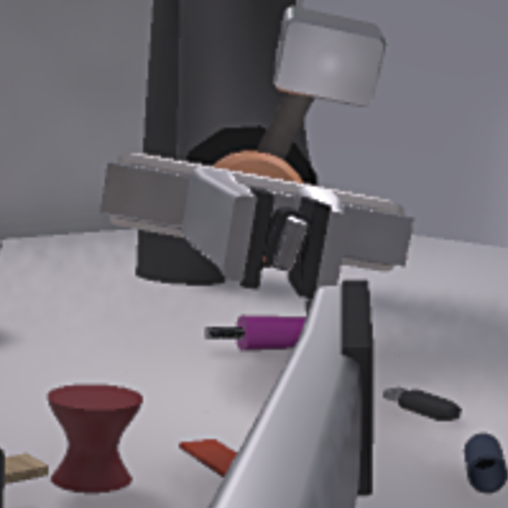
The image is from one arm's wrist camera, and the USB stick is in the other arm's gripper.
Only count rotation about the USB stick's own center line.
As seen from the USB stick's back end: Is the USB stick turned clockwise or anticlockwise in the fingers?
anticlockwise

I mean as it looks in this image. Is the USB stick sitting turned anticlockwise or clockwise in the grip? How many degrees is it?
10 degrees clockwise

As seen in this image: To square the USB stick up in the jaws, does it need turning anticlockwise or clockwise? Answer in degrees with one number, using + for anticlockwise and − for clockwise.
10

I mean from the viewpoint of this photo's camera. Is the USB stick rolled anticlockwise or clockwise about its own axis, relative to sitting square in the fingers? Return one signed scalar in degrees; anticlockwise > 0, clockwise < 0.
-10
